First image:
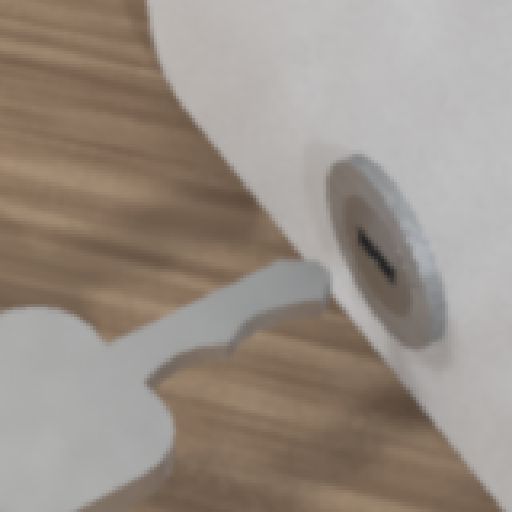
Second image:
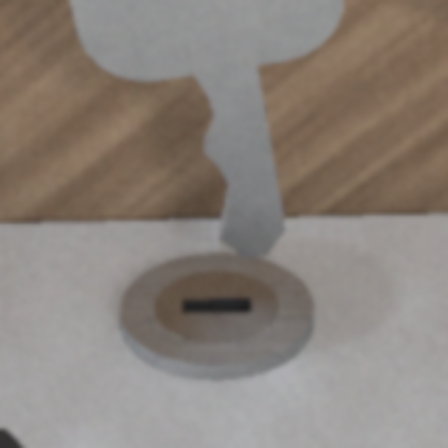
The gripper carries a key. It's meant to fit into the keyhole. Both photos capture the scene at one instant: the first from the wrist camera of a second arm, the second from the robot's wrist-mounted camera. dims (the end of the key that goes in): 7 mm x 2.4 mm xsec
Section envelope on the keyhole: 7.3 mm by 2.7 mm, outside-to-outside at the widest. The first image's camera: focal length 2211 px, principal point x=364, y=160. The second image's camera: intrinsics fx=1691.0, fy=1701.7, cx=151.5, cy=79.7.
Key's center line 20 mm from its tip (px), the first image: x=160, y=358
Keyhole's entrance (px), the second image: x=216, y=306
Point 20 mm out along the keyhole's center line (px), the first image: x=197, y=337
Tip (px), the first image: x=324, y=276
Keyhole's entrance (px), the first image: x=376, y=256
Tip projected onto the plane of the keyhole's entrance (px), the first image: x=357, y=261
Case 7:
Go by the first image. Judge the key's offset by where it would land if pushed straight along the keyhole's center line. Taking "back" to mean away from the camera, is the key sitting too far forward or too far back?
too far back
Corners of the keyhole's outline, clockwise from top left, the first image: x=357, y=224, x=395, y=269, x=396, y=288, x=358, y=243
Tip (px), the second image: x=255, y=250
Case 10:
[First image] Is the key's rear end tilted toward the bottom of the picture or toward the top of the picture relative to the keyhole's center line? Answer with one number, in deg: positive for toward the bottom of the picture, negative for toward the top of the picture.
1.9
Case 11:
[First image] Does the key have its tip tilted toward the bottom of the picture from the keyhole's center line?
No
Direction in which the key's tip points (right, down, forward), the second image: [0.18, 0.82, 0.54]
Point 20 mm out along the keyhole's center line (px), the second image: x=212, y=137
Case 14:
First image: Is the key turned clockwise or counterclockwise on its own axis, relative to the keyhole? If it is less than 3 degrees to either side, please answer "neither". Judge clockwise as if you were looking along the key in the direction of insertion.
neither
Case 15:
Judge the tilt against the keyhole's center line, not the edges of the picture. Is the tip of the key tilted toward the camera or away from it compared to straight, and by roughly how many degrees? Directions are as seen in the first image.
Away from the camera, 10.1°
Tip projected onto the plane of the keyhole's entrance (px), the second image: x=256, y=280
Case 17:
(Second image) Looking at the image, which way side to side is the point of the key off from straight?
Right
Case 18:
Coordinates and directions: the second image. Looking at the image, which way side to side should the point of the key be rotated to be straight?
Left
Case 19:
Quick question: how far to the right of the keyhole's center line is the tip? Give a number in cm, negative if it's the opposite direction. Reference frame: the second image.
0.42
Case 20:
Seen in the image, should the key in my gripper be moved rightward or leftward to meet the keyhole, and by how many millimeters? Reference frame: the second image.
Leftward, 4.2 mm
